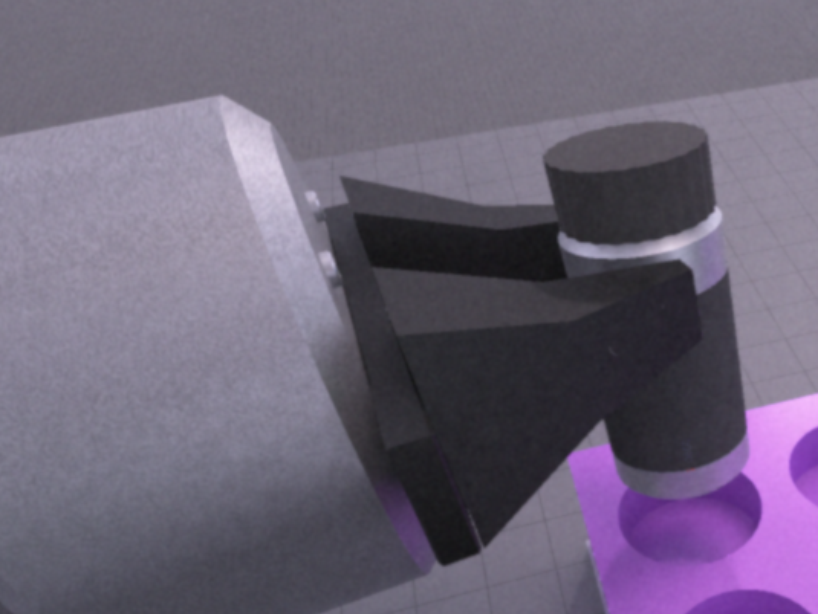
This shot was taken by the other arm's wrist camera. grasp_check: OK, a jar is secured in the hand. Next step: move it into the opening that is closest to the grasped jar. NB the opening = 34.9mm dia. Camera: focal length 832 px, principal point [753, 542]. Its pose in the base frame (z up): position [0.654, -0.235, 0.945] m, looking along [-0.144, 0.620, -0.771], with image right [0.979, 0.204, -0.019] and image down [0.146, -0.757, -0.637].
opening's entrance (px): [690, 509]
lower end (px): [684, 463]
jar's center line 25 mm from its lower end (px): [666, 365]
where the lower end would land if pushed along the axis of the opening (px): [689, 508]

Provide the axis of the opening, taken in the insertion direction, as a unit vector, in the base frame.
[0.00, 0.00, -1.00]

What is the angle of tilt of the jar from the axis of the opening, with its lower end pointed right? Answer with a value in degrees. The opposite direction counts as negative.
3

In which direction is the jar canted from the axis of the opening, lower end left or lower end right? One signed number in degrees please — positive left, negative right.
-3

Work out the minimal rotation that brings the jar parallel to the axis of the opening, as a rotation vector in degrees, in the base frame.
[9, 6, 0]

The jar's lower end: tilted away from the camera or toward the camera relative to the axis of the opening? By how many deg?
toward, 10°

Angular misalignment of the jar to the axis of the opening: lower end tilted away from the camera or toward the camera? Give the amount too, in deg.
toward, 10°

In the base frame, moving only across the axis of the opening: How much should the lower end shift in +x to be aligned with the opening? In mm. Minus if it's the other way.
0
